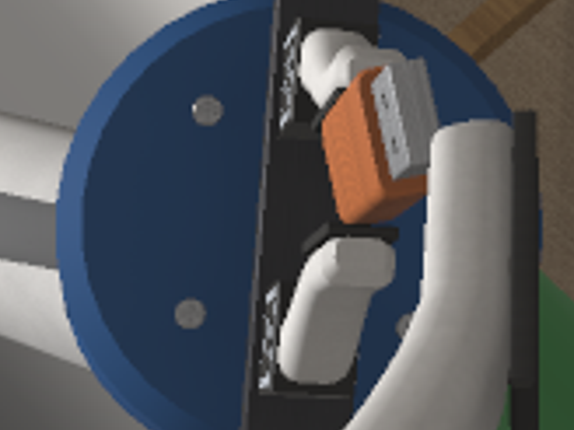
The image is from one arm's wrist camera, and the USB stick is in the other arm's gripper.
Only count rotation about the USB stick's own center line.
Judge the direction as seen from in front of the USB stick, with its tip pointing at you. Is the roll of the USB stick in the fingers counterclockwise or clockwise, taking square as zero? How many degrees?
counterclockwise, 16 deg
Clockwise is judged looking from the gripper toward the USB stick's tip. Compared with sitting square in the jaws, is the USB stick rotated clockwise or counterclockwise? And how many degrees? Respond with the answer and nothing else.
clockwise, 16 deg
